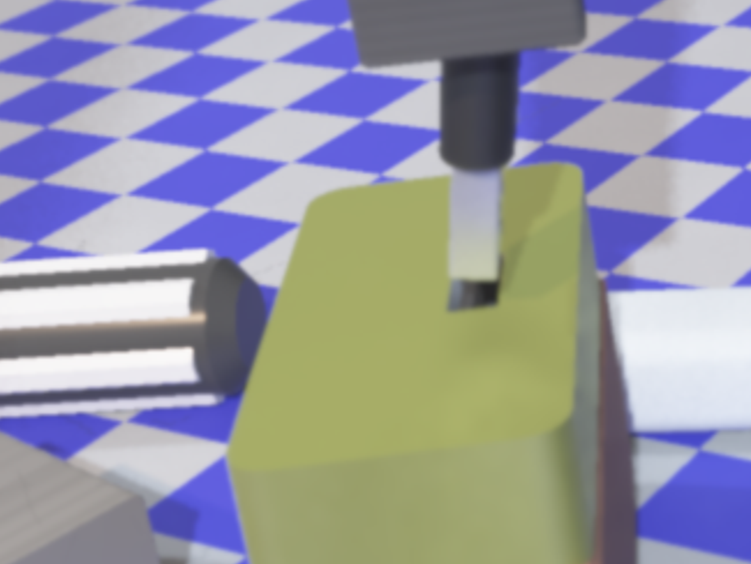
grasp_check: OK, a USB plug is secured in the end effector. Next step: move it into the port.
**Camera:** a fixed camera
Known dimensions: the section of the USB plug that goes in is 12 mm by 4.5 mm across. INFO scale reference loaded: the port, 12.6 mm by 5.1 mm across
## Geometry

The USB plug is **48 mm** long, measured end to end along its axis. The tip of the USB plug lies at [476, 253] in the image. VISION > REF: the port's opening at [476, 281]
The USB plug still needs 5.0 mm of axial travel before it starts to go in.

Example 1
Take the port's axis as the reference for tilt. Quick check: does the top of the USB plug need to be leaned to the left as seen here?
Yes.
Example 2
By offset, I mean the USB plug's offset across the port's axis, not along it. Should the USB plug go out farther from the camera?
Yes
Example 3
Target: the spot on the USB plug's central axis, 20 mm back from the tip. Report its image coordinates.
[481, 60]
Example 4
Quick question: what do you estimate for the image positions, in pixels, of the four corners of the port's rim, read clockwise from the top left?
[455, 257], [504, 251], [498, 306], [445, 312]
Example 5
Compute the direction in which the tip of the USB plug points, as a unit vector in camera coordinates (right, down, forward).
[-0.08, 0.93, 0.36]
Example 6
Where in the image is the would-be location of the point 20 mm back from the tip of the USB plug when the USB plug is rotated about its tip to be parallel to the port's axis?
[443, 61]
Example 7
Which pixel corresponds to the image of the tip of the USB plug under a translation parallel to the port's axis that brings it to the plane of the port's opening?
[484, 299]
